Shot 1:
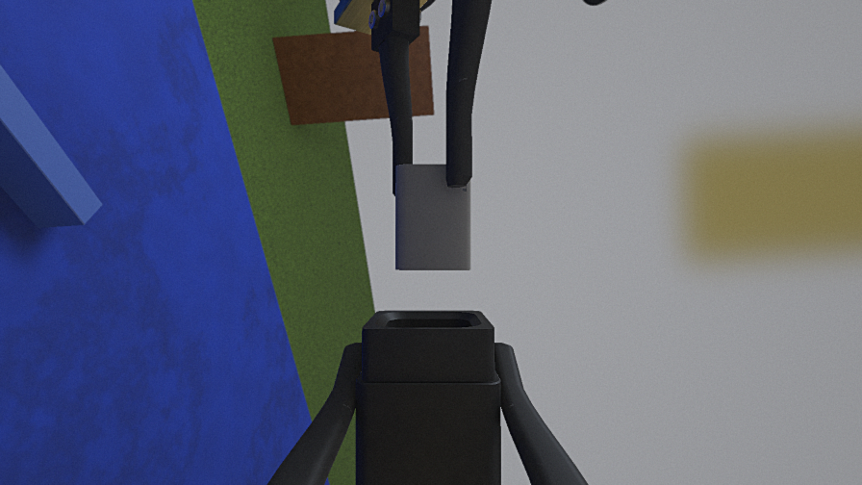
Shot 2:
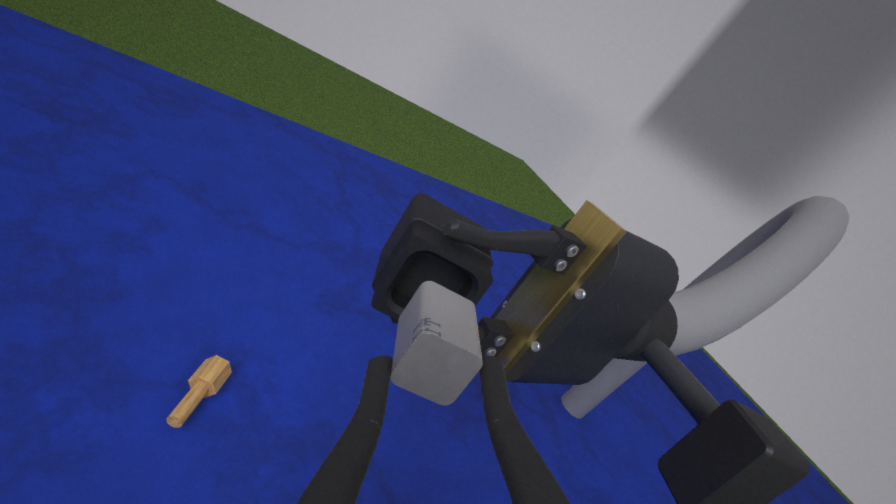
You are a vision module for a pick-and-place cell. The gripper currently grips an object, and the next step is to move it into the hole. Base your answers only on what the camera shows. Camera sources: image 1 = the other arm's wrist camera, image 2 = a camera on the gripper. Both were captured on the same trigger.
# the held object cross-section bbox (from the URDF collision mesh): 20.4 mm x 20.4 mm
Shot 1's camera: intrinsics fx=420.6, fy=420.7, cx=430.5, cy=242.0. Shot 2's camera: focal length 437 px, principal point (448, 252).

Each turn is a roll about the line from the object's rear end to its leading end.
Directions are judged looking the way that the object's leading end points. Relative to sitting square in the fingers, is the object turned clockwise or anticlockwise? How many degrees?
clockwise, 30°
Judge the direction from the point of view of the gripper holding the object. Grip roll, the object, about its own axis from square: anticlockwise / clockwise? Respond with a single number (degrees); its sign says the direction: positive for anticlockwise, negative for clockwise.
-30
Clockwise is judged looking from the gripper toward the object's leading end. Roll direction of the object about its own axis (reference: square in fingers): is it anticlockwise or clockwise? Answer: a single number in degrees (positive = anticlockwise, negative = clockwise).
-30
